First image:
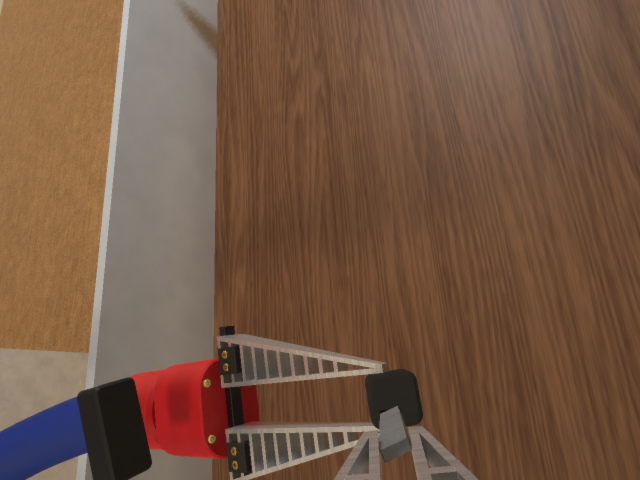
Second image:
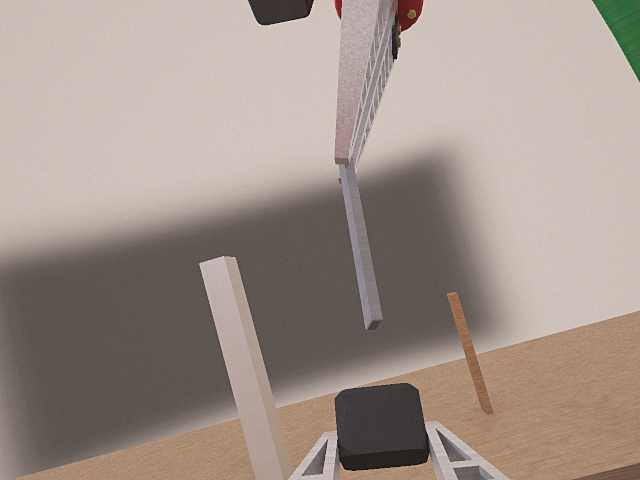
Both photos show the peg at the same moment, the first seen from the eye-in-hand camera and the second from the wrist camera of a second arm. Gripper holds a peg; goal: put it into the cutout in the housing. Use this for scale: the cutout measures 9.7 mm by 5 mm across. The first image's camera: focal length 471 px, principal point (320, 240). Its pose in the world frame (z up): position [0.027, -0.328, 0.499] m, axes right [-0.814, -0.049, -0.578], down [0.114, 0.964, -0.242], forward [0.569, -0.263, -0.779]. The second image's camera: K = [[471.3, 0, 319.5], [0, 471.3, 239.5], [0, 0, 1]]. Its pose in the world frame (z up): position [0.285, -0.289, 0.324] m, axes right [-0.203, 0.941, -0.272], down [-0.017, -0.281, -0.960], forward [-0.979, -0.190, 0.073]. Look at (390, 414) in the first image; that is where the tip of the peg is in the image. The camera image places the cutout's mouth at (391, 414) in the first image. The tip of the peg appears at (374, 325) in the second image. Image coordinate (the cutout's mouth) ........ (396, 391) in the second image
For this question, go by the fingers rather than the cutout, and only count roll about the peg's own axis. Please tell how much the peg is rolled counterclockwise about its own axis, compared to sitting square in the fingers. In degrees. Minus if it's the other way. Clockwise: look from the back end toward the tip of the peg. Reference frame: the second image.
+18
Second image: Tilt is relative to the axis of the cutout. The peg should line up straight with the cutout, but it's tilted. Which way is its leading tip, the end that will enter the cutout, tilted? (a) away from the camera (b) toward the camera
a
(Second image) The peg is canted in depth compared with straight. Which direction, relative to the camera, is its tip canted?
Away from the camera
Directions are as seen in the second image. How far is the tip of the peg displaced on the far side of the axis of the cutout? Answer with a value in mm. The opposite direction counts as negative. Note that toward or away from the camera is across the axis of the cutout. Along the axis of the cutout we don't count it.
-2
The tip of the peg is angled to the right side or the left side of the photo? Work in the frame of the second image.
It is angled to the right side.
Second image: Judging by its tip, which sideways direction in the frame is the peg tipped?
Right
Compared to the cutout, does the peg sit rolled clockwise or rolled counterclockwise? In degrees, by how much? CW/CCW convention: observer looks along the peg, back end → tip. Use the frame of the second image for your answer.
Counterclockwise, 16°
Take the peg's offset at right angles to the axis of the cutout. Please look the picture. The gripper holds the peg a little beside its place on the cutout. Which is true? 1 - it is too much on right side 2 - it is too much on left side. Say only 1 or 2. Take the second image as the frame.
2
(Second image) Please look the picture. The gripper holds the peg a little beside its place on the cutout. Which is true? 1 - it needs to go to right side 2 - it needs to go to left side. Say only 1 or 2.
1
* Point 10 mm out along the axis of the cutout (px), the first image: (393, 418)
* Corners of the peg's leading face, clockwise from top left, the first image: (379, 413), (397, 405), (401, 414), (383, 422)
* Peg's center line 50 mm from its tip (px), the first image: (393, 433)
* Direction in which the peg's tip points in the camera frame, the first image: [0.13, 0.23, 0.97]
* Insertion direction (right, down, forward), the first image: [0.04, 0.21, 0.98]
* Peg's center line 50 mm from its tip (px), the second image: (353, 204)
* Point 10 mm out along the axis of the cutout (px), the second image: (391, 360)
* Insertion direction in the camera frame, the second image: [0.06, 0.81, -0.58]
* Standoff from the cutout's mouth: 22 mm
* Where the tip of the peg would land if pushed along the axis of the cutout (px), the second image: (383, 391)
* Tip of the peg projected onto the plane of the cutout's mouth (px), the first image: (386, 407)
